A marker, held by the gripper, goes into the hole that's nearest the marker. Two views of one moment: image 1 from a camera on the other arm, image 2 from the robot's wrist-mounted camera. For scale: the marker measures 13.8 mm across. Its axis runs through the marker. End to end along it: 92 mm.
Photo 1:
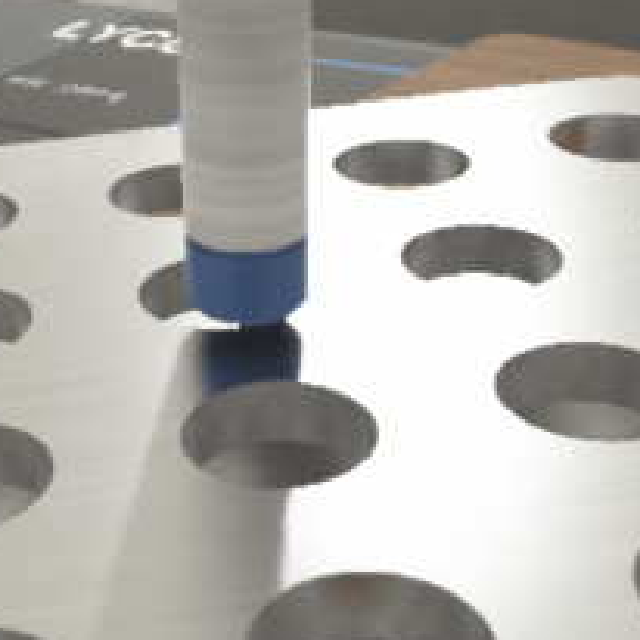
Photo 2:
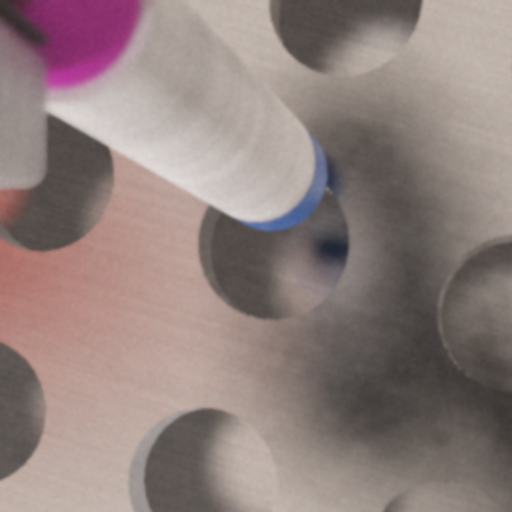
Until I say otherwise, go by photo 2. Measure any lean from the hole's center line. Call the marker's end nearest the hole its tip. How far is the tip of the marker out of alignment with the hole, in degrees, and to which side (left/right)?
2 degrees, right
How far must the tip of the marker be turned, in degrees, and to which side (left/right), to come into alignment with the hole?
2 degrees, left
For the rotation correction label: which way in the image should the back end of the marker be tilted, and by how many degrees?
Right, 2°
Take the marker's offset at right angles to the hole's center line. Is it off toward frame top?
Yes
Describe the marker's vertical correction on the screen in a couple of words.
Move it down
